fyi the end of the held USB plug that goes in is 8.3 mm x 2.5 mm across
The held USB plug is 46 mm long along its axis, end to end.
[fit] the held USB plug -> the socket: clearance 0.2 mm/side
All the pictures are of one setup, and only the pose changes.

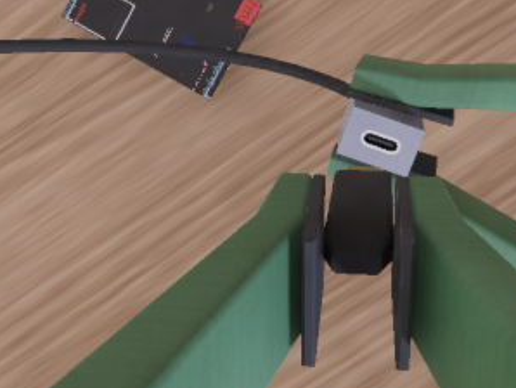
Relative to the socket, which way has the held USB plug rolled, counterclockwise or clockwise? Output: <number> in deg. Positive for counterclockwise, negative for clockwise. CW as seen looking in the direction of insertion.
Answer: 19

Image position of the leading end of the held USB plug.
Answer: (363, 171)

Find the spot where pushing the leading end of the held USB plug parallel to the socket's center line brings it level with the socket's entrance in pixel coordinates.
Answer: (363, 139)

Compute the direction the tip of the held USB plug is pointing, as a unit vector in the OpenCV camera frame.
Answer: [0.08, -0.30, 0.95]

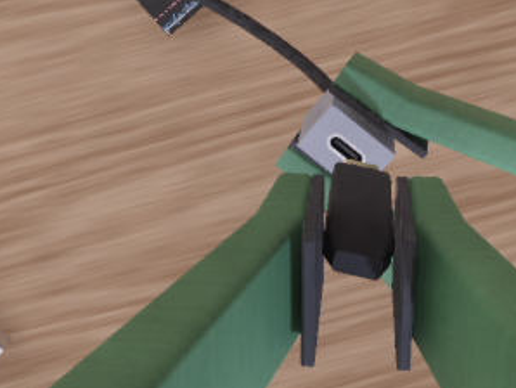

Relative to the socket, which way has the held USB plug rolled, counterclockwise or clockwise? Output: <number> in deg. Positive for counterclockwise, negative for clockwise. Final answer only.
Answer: 27

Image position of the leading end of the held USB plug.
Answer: (360, 167)

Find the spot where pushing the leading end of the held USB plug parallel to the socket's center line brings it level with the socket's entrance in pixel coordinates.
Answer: (361, 155)

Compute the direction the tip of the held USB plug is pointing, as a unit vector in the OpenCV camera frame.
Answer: [0.06, -0.33, 0.94]

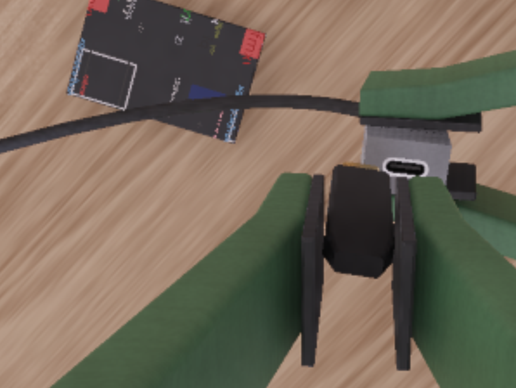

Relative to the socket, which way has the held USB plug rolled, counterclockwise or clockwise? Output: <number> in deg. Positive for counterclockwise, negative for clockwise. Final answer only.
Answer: -2

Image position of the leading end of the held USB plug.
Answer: (360, 168)

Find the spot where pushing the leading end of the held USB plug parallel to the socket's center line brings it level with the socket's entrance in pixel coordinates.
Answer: (360, 164)

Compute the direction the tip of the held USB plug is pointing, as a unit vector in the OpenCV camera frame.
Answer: [0.06, -0.32, 0.94]

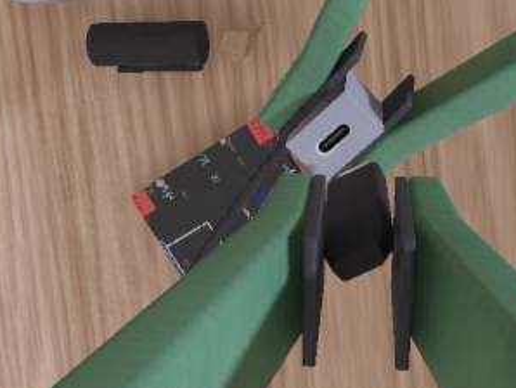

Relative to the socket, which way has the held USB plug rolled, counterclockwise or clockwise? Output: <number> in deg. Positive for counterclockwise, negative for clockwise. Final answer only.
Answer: -16

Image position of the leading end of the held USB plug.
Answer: (356, 172)

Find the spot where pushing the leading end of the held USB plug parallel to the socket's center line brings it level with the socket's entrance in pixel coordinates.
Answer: (356, 160)

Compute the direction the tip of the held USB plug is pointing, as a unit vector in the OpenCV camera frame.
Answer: [0.04, -0.30, 0.95]

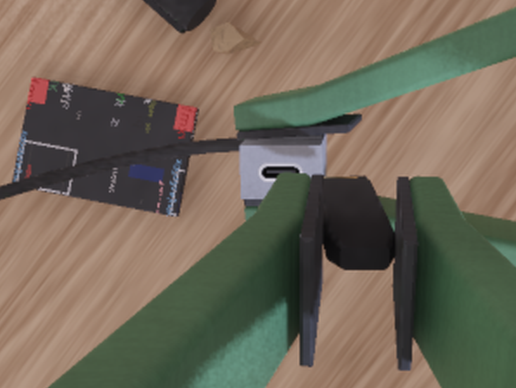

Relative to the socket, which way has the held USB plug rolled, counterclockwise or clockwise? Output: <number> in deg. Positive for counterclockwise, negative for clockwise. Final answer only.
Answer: -1

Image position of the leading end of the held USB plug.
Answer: (339, 181)

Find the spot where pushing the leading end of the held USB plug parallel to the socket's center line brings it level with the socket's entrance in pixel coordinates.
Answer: (340, 175)

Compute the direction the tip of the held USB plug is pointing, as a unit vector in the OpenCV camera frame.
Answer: [-0.06, -0.24, 0.97]

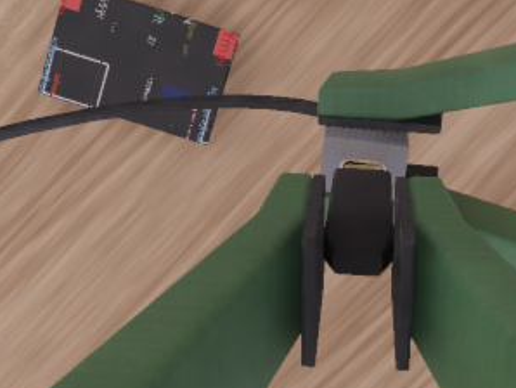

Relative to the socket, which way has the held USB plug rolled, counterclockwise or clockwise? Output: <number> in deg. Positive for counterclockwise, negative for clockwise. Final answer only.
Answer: 5

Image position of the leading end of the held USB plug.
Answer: (362, 169)

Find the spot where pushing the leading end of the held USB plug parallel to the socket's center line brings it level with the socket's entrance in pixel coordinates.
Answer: (362, 169)

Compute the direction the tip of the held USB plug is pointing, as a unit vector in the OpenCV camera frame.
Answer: [0.07, -0.32, 0.95]

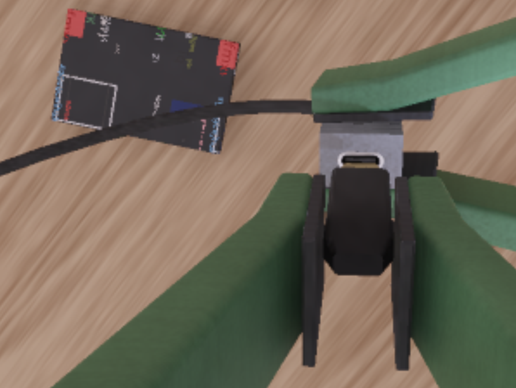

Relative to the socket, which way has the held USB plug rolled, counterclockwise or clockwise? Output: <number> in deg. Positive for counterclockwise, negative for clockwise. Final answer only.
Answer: 0

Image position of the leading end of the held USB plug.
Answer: (360, 168)

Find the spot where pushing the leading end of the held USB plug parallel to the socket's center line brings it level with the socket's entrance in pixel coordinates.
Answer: (360, 161)

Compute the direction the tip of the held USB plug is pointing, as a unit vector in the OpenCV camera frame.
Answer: [0.06, -0.32, 0.94]

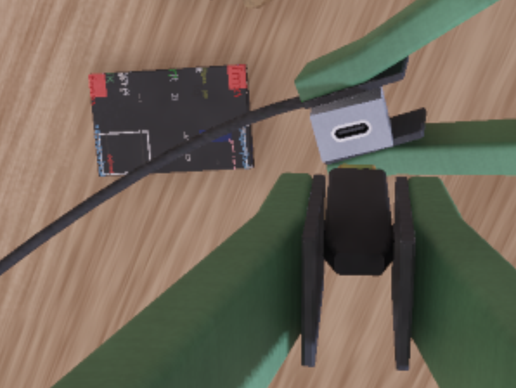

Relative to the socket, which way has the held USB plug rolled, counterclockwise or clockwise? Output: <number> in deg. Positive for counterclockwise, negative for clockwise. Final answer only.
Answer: -15

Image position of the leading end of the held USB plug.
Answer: (357, 169)

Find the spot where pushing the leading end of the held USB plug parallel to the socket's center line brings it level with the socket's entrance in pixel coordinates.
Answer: (357, 130)

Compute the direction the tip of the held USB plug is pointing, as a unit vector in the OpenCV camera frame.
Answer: [0.04, -0.32, 0.95]
